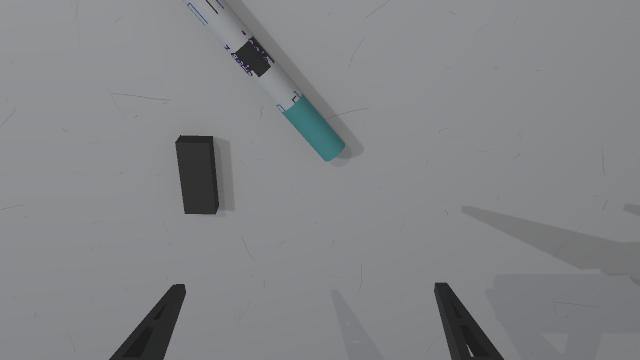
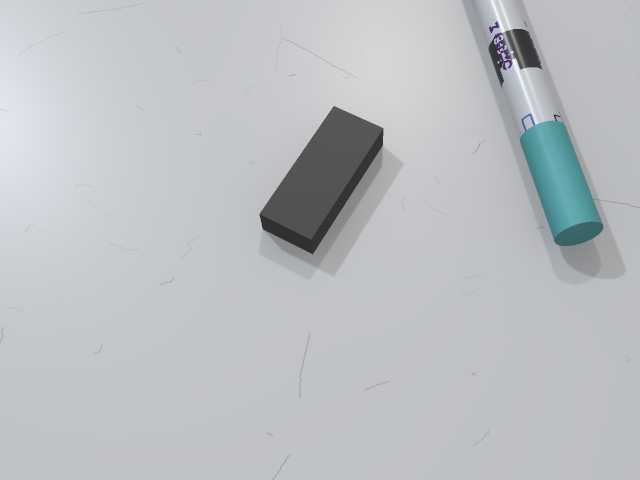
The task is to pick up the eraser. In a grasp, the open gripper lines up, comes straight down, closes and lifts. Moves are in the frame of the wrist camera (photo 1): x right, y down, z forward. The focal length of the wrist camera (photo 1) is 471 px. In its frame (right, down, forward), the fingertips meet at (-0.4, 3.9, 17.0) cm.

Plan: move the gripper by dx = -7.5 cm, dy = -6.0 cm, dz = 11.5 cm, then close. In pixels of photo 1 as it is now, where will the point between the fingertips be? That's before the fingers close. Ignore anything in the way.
(190, 144)

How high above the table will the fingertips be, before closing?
0.7 cm

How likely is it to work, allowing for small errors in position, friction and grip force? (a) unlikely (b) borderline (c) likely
c

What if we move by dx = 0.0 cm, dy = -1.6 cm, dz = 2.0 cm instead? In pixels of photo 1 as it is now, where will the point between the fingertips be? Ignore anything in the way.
(310, 235)

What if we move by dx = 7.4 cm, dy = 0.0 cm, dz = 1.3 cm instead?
(499, 279)

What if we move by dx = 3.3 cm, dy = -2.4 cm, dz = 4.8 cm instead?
(382, 211)

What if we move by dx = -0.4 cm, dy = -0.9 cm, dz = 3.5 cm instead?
(301, 248)
